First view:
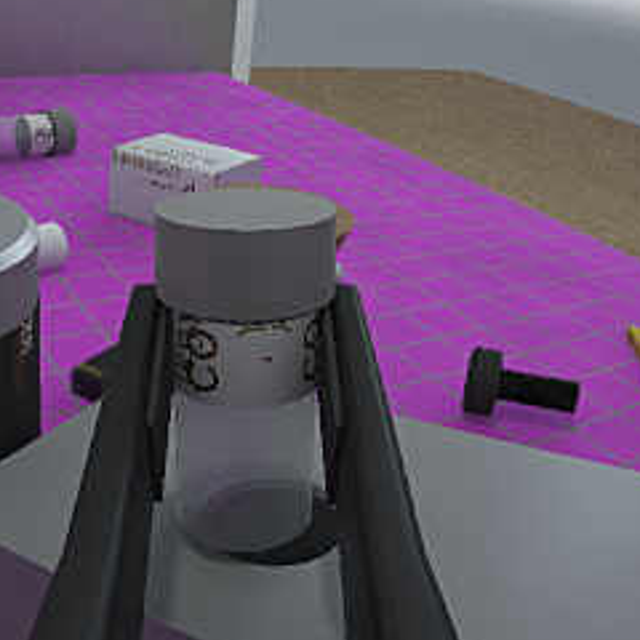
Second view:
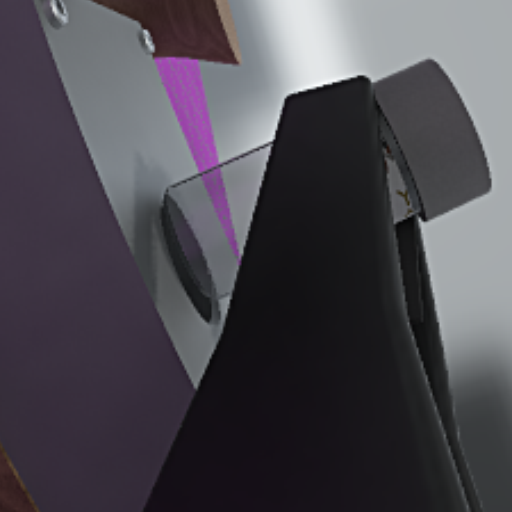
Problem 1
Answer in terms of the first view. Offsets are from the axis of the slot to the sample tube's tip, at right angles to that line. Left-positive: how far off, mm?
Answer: 5 mm
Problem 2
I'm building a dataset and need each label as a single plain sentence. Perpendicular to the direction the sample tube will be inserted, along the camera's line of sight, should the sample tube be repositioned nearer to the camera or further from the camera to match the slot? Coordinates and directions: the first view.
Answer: It should be repositioned further from the camera.
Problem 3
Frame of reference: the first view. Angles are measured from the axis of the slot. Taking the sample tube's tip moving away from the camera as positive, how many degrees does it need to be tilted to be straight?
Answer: 2°
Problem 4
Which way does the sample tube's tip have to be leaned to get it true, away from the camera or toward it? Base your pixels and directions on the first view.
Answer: Away
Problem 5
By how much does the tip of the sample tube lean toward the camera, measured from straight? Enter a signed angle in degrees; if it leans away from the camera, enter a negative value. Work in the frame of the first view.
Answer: 2°
